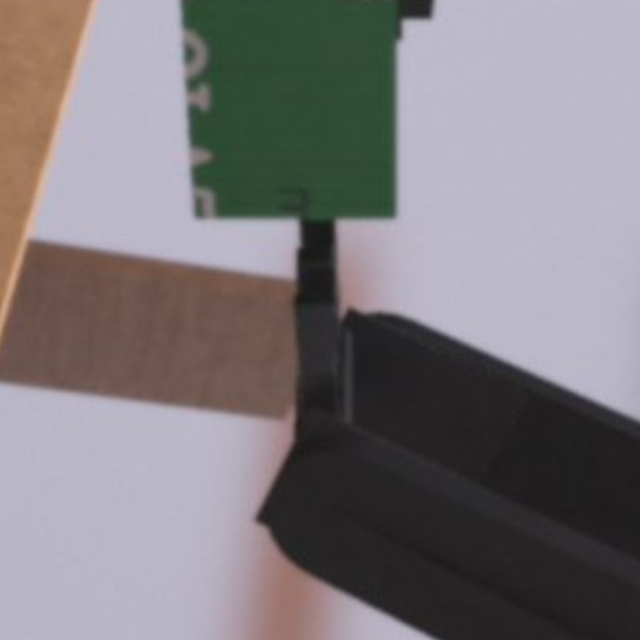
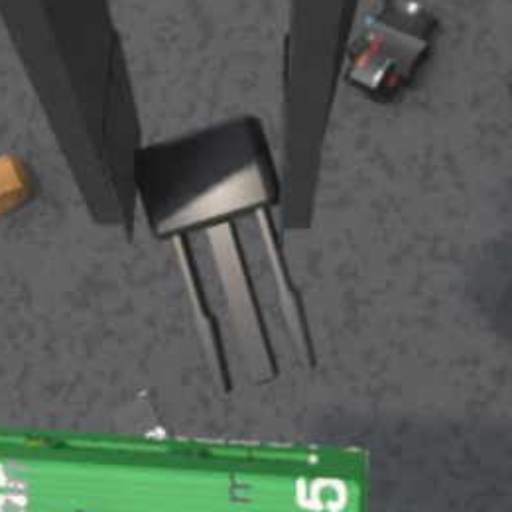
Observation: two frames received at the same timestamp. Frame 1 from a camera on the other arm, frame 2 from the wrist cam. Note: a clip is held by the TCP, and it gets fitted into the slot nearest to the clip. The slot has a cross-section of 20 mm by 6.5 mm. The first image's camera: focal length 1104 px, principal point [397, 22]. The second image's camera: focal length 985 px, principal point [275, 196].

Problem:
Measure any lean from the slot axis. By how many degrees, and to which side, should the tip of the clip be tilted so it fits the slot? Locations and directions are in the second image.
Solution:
18° to the left
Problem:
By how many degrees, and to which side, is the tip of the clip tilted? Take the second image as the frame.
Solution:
18° to the right
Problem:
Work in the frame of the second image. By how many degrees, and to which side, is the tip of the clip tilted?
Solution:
18° to the right
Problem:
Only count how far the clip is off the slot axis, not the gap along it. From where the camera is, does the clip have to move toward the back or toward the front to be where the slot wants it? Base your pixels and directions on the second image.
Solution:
back
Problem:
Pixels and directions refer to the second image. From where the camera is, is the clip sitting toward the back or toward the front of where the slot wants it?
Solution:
front
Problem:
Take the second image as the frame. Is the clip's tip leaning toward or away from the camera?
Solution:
It's leaning toward the camera.
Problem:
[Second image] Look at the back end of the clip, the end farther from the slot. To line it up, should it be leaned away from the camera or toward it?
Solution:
Toward it
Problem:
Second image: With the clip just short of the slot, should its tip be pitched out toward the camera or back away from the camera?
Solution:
Back away from the camera
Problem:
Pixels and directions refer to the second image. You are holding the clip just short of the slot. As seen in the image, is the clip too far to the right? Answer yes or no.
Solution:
Yes
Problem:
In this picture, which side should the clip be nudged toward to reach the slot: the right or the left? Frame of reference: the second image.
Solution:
It should be nudged toward the left.
